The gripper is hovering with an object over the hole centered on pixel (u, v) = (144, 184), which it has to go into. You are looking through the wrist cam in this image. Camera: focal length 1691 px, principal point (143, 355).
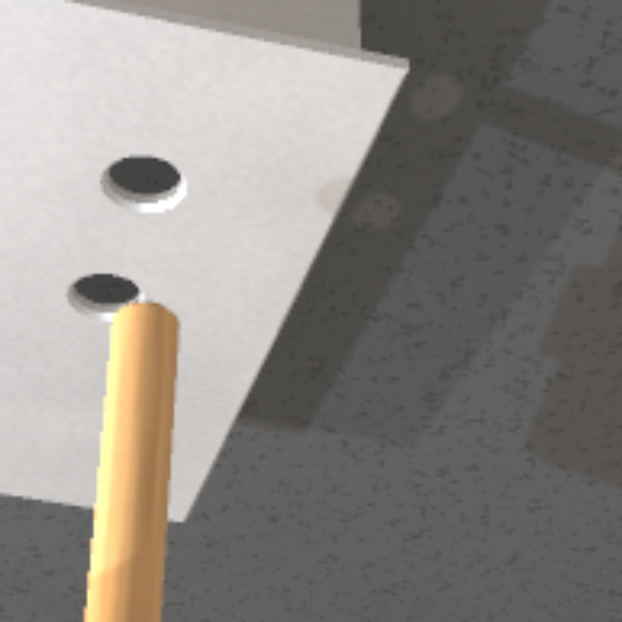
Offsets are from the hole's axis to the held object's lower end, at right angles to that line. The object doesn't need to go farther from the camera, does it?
Yes, it does.
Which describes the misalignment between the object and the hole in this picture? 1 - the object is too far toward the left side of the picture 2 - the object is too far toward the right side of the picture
2
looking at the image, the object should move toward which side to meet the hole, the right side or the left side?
the left side
